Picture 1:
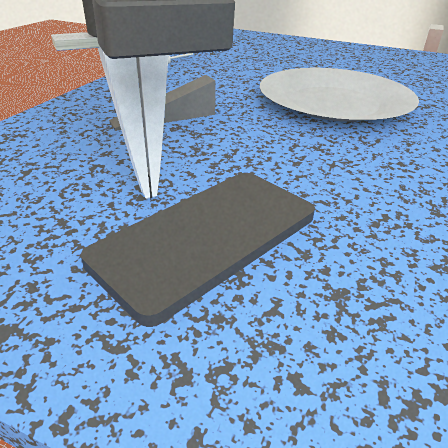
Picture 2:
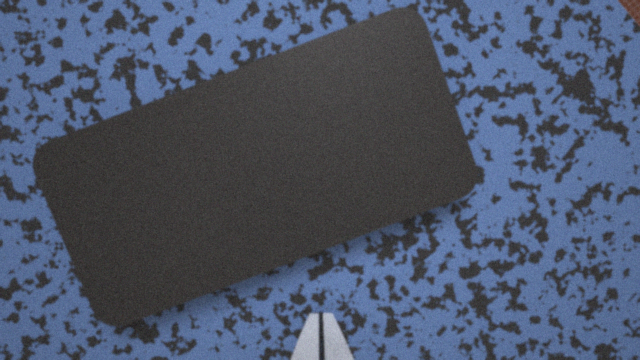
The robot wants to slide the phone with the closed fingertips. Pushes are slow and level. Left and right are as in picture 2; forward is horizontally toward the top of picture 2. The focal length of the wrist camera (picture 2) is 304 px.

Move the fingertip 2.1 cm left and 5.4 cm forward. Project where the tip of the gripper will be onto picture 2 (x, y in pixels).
(268, 194)

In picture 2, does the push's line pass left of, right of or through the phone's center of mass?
Through it

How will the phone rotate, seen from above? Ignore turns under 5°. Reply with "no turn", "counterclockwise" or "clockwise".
no turn
